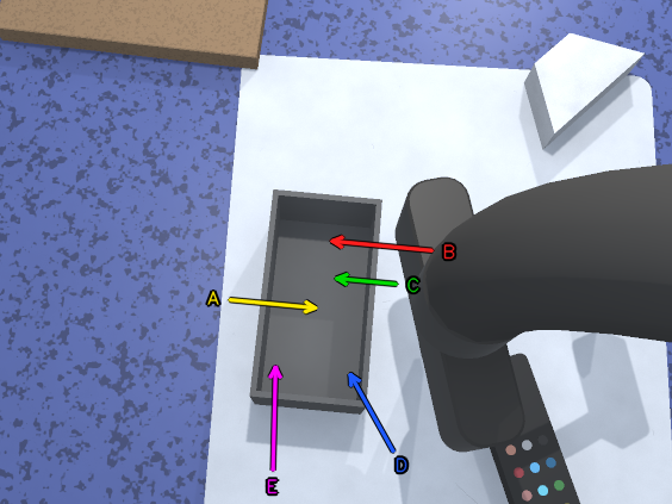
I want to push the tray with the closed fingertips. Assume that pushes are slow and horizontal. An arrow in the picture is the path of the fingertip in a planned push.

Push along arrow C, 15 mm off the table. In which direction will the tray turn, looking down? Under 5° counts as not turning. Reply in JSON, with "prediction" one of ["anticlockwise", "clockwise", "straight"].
{"prediction": "anticlockwise"}

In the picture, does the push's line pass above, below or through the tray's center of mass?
Above it

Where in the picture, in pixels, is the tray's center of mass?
(317, 305)

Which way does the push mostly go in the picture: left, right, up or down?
left
